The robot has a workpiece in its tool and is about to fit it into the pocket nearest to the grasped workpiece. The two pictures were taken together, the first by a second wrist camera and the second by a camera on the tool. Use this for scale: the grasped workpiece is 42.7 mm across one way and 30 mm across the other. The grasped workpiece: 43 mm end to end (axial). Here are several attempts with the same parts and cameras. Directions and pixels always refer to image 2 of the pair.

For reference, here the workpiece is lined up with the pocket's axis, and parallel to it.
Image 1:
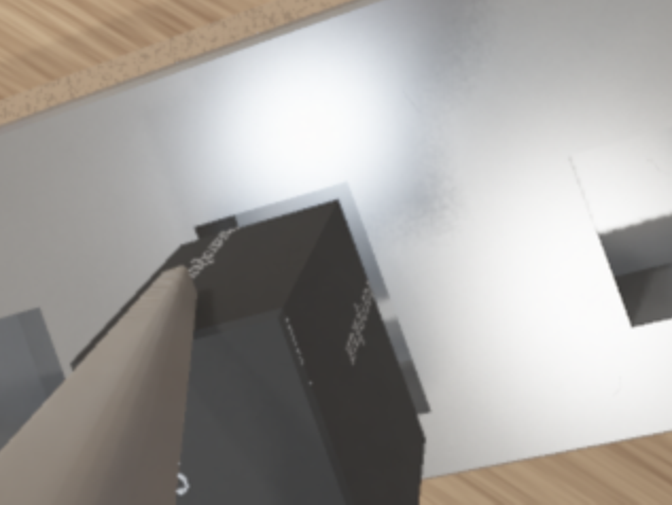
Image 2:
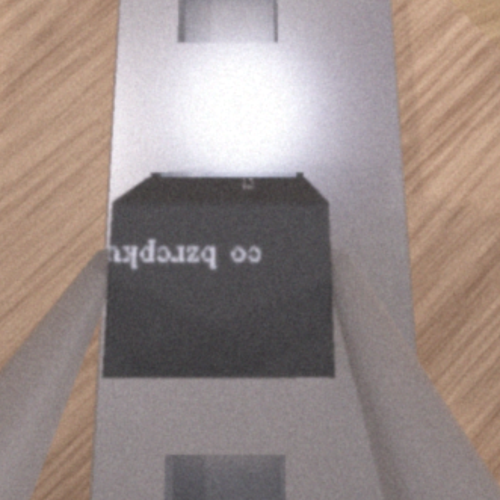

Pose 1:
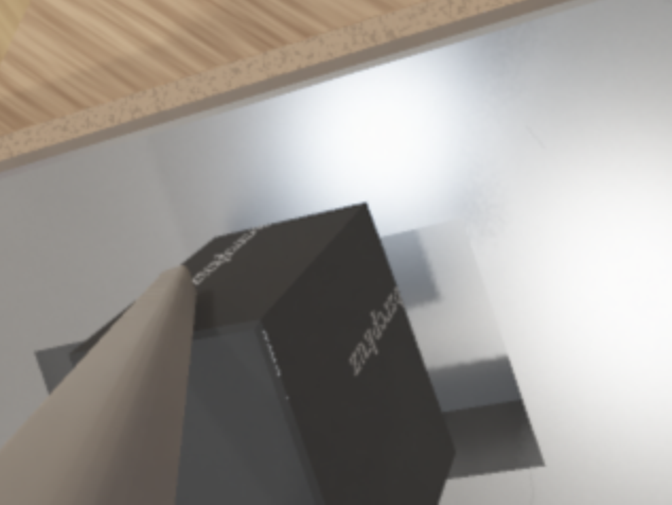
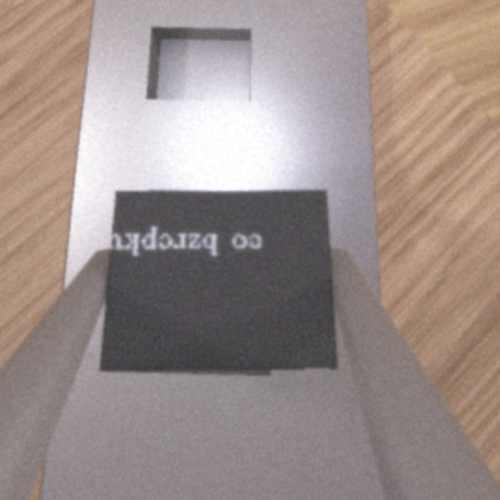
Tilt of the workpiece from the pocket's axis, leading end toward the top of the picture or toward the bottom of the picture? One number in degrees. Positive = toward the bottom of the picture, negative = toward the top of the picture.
7.3

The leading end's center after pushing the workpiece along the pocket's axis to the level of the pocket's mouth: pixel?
(222, 257)

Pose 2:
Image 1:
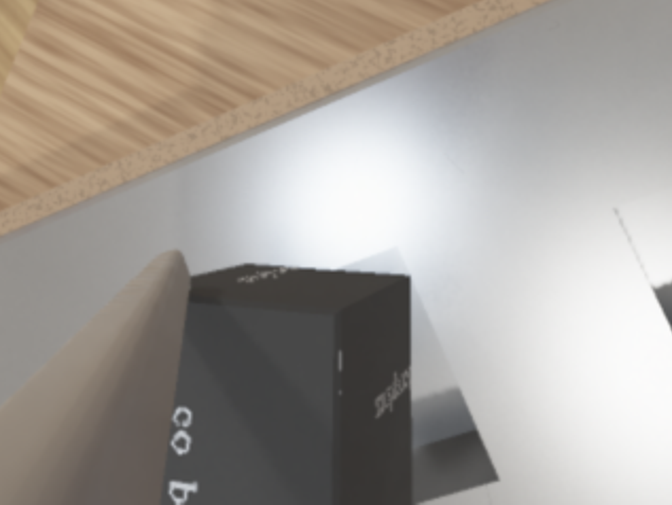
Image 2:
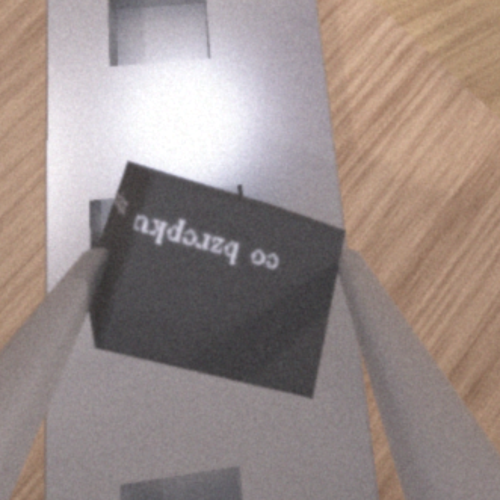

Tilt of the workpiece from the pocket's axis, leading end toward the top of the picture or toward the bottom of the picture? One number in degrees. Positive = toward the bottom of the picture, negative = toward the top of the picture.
1.2

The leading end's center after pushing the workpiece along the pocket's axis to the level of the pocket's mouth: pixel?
(185, 232)

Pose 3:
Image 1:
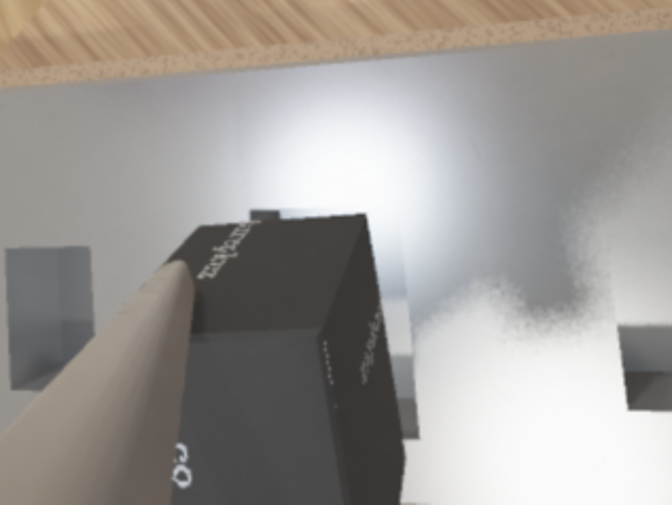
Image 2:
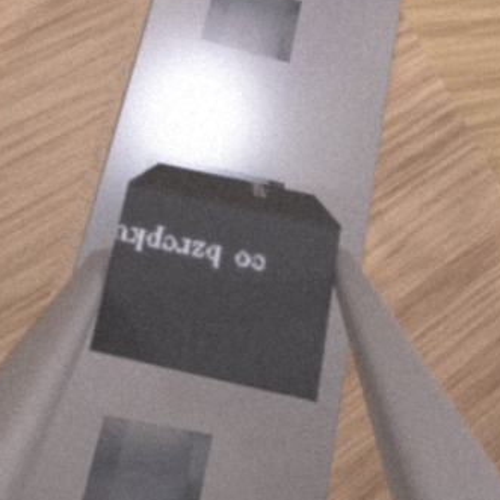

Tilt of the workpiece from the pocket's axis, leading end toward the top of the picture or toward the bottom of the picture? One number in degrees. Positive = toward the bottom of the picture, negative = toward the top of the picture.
-0.3

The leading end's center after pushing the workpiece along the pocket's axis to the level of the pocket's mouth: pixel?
(214, 222)
